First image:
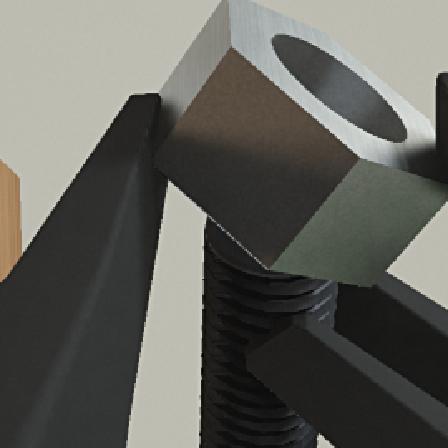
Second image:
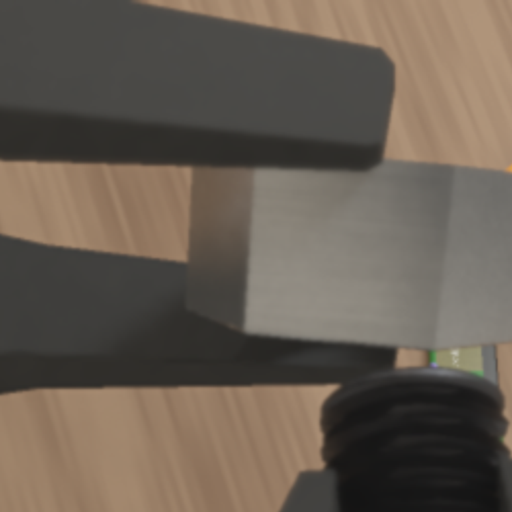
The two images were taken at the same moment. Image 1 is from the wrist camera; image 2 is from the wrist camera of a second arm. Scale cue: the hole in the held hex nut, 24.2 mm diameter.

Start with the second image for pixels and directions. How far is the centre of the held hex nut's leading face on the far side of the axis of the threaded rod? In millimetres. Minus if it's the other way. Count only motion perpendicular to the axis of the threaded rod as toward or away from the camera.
3.3

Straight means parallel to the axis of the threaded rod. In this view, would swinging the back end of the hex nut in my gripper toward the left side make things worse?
No

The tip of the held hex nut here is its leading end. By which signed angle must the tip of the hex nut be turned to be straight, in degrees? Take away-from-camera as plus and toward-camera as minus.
-32°
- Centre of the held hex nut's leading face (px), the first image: (259, 190)
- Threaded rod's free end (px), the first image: (274, 224)
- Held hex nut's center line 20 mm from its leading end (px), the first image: (338, 89)
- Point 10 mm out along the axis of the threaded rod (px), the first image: (278, 176)
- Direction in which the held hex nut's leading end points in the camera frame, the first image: [-0.55, 0.72, 0.42]
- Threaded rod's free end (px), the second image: (412, 403)
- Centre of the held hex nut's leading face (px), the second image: (352, 325)
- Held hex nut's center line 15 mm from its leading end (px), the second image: (363, 205)
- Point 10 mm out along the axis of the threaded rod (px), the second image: (408, 330)
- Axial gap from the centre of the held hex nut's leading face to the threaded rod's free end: 12.7 mm
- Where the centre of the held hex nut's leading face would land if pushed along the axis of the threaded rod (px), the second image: (356, 416)
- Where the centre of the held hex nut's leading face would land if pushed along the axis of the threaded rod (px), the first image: (255, 252)

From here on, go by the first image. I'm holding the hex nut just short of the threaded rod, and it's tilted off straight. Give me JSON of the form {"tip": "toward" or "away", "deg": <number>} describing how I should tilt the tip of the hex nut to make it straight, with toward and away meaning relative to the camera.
{"tip": "away", "deg": 12}

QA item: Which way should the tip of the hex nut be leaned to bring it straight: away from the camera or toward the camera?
The tip should be leaned 12° away from the camera.

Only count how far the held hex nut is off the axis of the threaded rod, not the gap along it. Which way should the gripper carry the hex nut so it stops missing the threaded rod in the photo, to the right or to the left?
It should carry it to the right.

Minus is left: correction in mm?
2.8 mm
